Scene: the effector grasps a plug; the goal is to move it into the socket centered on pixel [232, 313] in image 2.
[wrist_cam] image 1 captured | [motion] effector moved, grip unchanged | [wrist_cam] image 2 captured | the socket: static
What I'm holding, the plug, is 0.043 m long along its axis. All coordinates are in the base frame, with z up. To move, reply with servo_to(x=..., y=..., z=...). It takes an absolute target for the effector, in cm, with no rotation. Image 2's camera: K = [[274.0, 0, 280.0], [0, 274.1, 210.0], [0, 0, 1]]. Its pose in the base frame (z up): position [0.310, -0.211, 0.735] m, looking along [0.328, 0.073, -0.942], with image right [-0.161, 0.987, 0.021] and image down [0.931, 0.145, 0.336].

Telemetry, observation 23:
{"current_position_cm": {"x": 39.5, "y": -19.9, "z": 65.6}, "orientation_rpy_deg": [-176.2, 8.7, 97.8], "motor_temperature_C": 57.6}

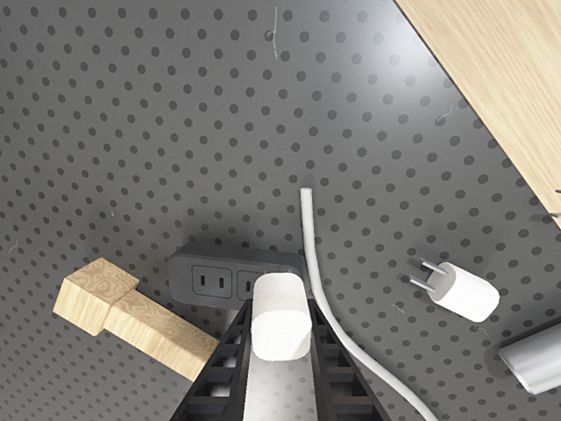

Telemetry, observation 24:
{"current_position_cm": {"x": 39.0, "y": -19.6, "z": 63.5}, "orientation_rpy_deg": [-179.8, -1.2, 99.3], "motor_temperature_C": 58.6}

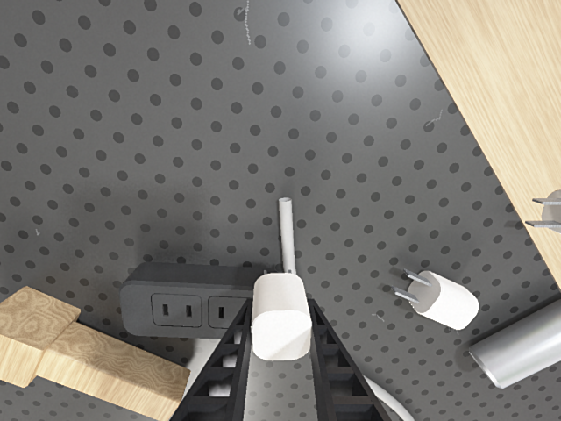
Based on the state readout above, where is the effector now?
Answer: {"x": 39.0, "y": -19.6, "z": 63.5}

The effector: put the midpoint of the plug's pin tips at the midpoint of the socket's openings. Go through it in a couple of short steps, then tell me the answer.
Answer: Now at {"x": 39.0, "y": -19.6, "z": 63.5}
Move by {"x": 2.8, "y": -2.0, "z": 0.0}
x: 39.0 + 2.8 = 41.8
y: -19.6 - 2.0 = -21.6
z: 63.5 + 0.0 = 63.5
So: servo_to(x=41.8, y=-21.6, z=63.5)
